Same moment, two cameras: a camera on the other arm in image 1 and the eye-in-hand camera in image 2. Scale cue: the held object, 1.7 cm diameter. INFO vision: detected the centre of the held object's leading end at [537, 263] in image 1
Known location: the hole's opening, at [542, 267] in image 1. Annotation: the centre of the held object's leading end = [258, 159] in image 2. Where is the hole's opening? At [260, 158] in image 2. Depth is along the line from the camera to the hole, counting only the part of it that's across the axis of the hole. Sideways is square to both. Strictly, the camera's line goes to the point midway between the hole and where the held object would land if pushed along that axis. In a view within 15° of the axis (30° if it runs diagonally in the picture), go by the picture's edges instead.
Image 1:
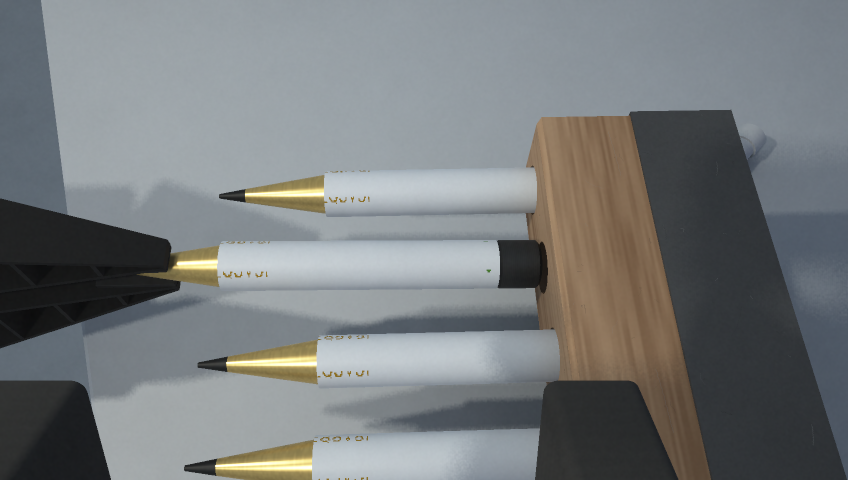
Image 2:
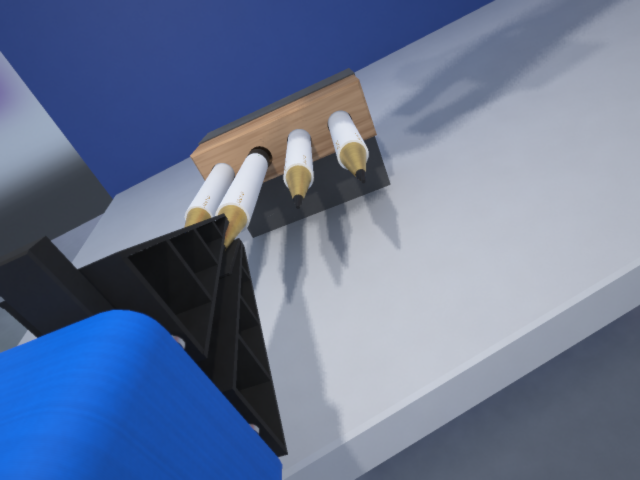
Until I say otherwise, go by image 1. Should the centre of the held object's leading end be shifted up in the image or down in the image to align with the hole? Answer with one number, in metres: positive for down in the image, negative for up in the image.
+0.0013
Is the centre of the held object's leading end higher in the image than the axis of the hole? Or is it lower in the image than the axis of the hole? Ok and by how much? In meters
Higher, 0.0013 m
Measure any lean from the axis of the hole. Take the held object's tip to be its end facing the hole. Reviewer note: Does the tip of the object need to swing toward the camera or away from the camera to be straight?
The tip needs to swing 3° toward the camera.
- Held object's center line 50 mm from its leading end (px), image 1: [395, 264]
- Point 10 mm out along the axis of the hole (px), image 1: [514, 268]
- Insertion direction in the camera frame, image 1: [1.00, -0.02, 0.03]
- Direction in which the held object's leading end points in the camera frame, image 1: [1.00, 0.00, 0.07]
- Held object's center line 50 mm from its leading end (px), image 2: [249, 180]
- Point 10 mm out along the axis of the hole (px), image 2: [259, 162]
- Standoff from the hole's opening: 0.0016 m
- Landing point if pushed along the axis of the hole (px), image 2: [258, 159]
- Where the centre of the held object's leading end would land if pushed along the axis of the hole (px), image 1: [541, 263]
